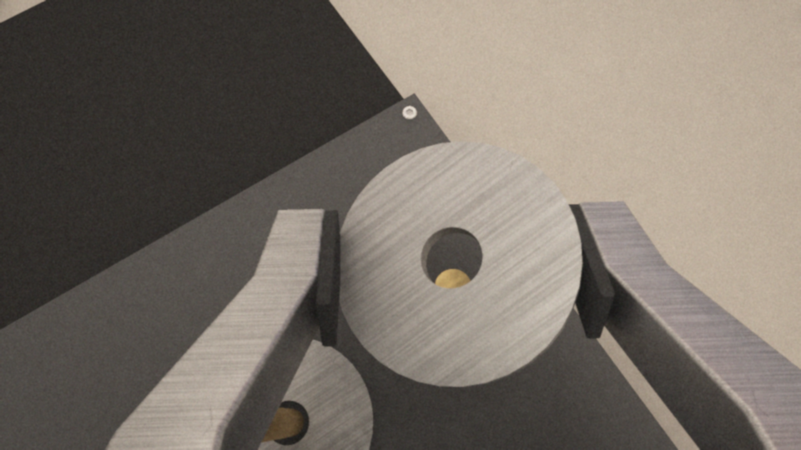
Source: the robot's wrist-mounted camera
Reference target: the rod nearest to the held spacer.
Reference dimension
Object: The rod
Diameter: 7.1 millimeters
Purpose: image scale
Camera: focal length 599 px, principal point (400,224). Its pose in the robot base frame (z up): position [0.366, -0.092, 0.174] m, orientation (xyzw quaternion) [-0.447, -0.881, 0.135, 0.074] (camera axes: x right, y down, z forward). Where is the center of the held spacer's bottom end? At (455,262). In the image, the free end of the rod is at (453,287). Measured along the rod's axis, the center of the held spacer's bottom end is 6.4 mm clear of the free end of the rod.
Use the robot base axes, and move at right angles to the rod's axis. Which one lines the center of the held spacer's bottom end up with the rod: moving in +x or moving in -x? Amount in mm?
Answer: +x, 2.6 mm
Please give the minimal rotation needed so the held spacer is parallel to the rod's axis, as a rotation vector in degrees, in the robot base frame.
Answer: [-13, -11, 0]
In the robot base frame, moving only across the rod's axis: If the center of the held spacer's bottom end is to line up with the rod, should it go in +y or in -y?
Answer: +y
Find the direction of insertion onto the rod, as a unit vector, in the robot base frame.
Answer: [0.00, 0.00, -1.00]
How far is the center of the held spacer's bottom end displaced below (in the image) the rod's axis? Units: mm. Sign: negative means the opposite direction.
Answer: -3.3
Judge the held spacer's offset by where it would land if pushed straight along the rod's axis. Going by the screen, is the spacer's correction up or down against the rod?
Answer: The correction is down on the screen.
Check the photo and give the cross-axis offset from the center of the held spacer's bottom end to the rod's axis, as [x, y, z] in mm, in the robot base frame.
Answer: [2.6, 2.0, 0.0]
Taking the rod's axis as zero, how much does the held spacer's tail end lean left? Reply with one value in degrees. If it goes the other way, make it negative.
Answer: 17
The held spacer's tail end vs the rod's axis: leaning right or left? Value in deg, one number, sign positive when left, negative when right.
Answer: 17
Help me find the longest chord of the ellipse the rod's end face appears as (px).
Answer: 37 px
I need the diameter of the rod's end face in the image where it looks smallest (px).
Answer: 36 px
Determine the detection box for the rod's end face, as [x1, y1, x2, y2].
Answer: [434, 269, 471, 305]
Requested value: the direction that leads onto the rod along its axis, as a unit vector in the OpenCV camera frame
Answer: [-0.01, 0.30, 0.95]
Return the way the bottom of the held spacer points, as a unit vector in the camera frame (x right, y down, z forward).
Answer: [0.28, 0.27, 0.92]
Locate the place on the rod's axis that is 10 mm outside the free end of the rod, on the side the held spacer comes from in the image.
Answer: (458,275)
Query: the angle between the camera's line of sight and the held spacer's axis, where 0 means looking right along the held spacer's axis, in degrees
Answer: 17 degrees
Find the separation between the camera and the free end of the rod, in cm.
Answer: 11.6 cm
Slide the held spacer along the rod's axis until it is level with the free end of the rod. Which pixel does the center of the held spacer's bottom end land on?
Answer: (452,270)
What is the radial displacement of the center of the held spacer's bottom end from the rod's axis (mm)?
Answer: 3.3 mm
